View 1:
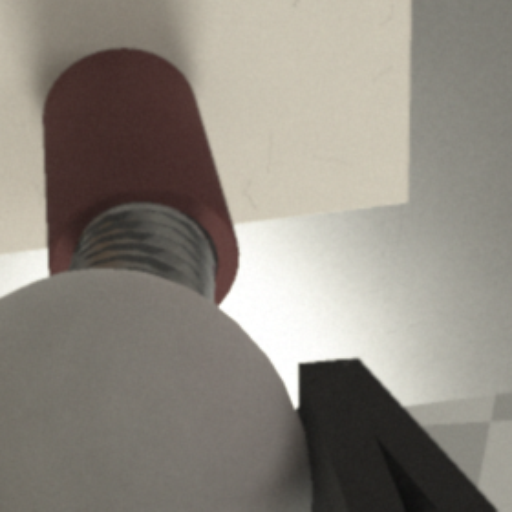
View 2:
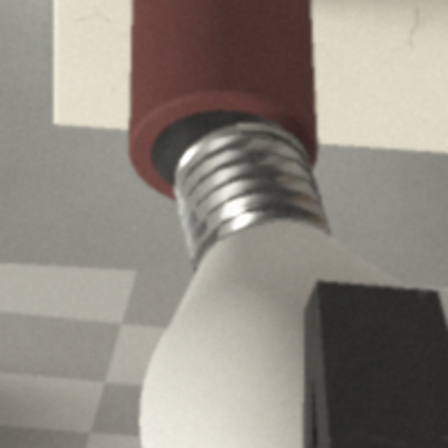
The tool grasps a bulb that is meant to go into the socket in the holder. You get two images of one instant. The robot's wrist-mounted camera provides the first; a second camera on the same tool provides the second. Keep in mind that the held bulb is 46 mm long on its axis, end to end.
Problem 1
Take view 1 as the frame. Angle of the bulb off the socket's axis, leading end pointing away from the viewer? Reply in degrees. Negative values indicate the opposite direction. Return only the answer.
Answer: +9
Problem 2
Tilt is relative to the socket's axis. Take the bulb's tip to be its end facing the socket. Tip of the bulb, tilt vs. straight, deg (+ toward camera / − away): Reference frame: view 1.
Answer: -9°
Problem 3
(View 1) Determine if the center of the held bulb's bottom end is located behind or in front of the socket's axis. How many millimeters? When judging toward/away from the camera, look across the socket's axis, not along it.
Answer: In front, 2 mm
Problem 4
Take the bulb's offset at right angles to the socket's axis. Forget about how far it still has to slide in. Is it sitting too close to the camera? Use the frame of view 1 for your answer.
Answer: Yes
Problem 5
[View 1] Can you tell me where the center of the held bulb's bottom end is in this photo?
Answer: [144, 263]
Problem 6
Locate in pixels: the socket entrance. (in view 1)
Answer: [144, 267]
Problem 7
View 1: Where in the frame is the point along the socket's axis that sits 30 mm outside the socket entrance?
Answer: [184, 508]
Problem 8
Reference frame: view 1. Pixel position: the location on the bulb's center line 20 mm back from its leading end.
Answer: [120, 384]
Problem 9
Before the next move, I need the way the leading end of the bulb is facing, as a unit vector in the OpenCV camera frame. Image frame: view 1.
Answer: [0.13, -0.33, 0.94]
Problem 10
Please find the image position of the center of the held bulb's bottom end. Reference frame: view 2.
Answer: [241, 170]
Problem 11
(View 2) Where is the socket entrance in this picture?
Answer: [223, 156]
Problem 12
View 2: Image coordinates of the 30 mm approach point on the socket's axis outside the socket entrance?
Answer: [226, 424]
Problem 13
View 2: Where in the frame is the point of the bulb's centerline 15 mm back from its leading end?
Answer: [270, 282]
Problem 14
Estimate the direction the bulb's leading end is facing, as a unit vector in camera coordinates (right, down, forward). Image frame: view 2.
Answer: [-0.21, -0.81, 0.55]
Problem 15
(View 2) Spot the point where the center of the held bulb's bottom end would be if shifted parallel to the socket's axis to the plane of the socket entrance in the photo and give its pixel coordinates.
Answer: [240, 157]
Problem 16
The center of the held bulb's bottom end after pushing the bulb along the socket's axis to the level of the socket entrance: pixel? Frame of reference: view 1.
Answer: [142, 253]
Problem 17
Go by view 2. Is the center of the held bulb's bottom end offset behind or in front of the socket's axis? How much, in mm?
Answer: 0 mm
